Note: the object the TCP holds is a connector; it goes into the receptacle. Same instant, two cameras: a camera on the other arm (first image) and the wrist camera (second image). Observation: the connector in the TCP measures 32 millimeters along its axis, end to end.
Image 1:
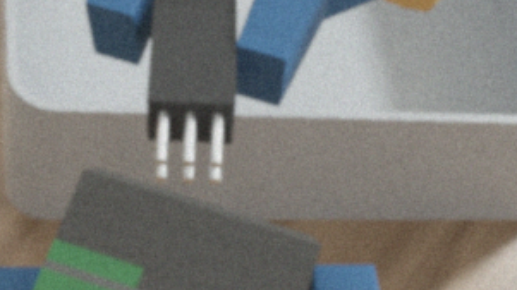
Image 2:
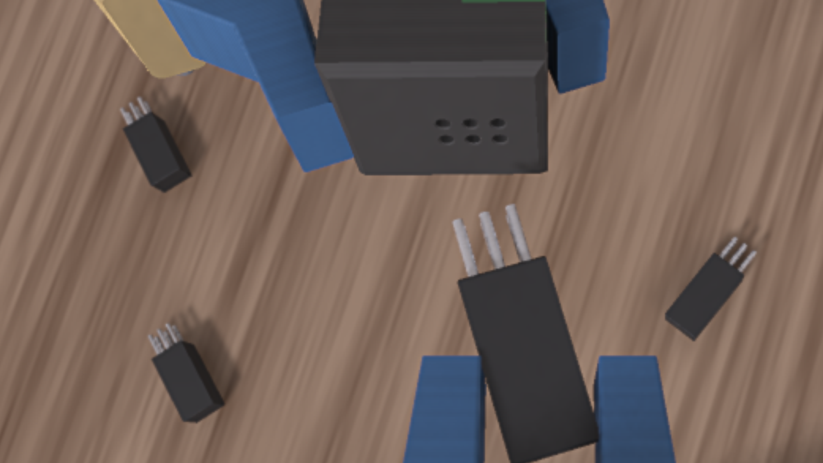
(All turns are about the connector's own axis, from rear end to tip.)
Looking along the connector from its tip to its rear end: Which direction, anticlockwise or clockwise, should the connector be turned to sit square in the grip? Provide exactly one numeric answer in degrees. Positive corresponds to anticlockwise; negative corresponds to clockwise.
-2
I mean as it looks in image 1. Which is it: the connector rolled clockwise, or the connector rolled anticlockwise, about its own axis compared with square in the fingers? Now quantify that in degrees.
2° anticlockwise
